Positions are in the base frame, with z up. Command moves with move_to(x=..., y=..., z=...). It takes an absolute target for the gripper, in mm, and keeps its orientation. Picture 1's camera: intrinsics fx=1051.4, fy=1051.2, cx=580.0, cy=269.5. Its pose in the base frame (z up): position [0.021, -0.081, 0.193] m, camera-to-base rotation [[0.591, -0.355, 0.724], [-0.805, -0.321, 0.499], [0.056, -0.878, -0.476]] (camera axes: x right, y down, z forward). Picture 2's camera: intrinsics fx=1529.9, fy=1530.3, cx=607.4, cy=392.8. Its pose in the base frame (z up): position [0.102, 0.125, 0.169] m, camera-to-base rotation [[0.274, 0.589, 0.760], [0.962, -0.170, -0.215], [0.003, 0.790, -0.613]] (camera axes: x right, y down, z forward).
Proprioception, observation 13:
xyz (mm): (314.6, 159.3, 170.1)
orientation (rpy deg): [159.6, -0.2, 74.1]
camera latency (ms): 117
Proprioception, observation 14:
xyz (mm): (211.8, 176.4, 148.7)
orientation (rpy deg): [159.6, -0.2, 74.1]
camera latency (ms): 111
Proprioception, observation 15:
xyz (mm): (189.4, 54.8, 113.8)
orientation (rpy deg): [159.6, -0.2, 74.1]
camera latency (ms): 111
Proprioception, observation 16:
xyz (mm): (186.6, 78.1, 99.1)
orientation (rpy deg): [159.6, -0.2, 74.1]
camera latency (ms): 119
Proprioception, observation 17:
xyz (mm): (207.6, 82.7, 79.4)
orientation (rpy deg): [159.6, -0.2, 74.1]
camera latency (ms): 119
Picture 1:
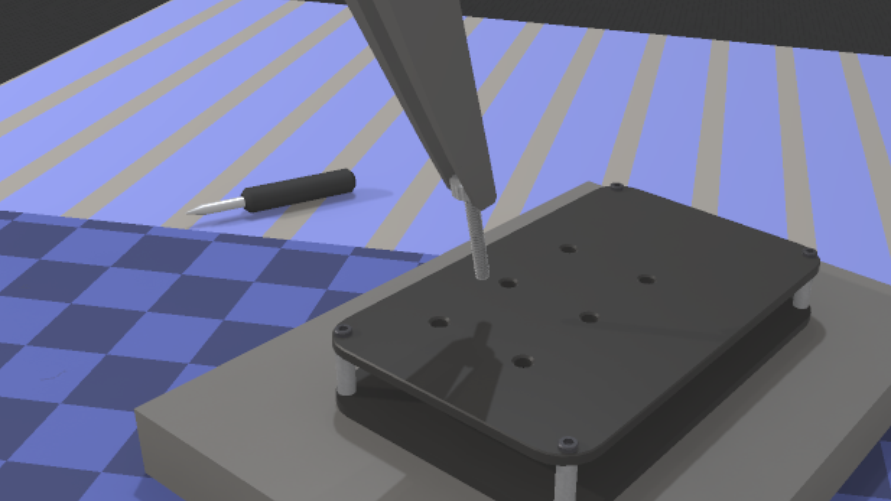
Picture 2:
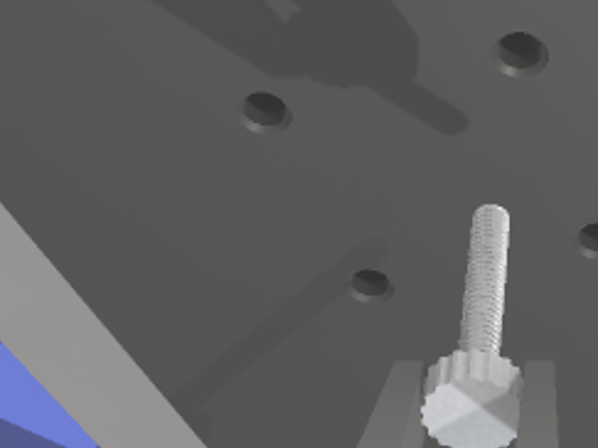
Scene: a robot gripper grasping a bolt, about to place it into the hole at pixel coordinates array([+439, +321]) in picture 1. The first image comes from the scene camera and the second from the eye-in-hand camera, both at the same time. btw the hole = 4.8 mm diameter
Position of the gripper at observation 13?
(314.6, 159.3, 170.1)
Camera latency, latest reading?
119 ms
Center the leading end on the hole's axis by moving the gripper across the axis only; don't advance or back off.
move_to(x=197.1, y=88.9, z=79.4)
